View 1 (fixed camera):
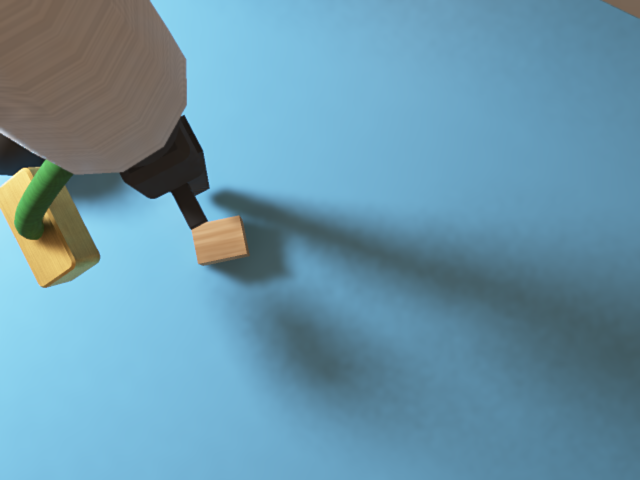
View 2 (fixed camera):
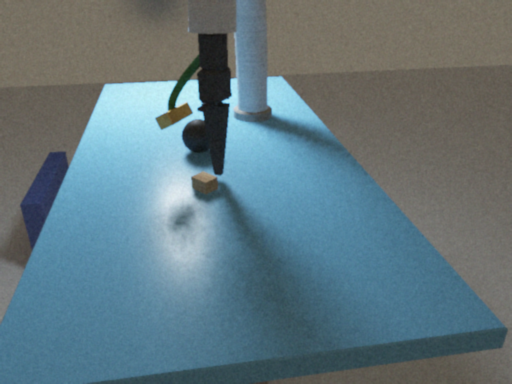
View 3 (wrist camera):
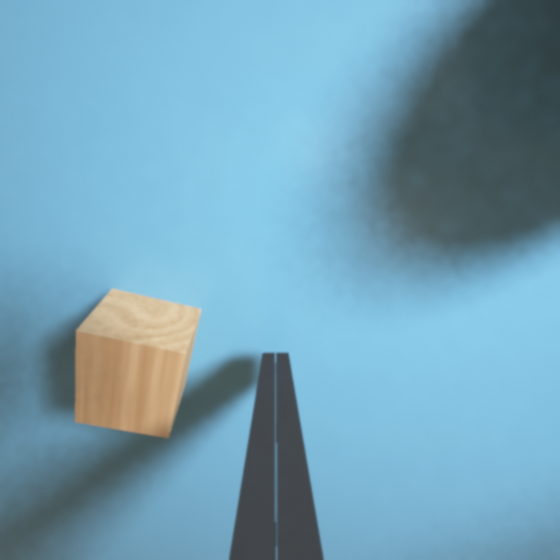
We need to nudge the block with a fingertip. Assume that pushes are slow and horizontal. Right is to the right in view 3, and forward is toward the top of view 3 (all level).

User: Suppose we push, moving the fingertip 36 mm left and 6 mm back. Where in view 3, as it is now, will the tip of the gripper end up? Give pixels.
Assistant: [163, 381]

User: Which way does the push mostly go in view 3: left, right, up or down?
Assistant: left

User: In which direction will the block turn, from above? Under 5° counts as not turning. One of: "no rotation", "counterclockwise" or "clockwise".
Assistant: clockwise

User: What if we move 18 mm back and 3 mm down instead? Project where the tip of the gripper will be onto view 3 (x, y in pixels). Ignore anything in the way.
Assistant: [275, 397]

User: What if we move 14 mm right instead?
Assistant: [321, 365]

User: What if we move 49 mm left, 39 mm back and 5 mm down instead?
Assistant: [145, 435]
